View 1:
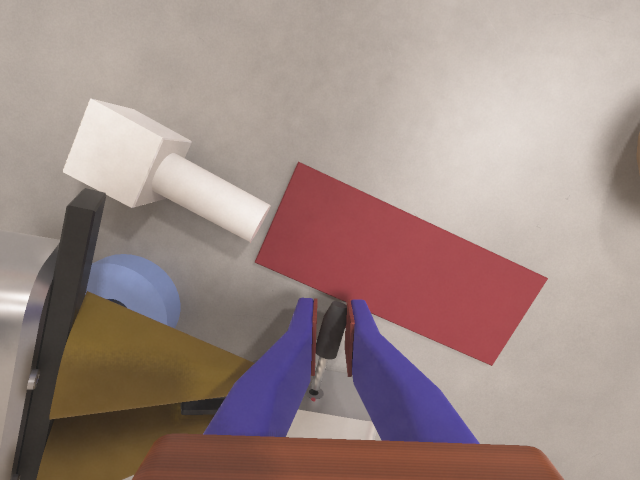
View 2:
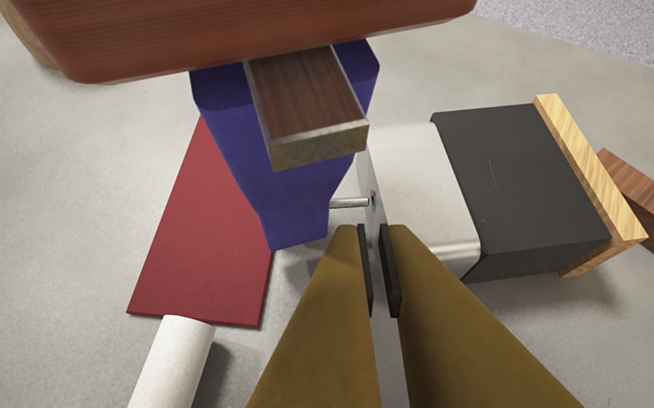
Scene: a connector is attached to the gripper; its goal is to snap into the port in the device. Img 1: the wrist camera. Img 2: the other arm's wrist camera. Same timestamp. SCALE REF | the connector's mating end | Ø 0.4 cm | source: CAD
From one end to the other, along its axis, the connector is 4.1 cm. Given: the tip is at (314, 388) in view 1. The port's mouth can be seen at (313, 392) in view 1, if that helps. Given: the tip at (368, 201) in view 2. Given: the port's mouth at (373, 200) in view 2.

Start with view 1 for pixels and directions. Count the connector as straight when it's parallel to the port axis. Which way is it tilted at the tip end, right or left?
left
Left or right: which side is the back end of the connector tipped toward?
Right
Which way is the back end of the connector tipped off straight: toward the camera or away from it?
The back end is tipped away from the camera.
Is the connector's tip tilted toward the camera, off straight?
Yes.
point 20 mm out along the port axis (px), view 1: (321, 352)
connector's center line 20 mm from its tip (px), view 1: (326, 348)
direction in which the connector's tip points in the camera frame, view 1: [-0.26, 0.95, 0.19]
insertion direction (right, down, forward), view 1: [-0.18, 0.96, 0.23]
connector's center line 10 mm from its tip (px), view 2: (343, 203)
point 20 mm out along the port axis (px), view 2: (321, 206)
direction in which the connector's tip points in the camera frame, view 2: [1.00, -0.06, 0.02]
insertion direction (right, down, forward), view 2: [0.99, -0.11, 0.09]
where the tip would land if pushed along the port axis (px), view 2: (372, 200)
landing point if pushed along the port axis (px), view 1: (314, 391)
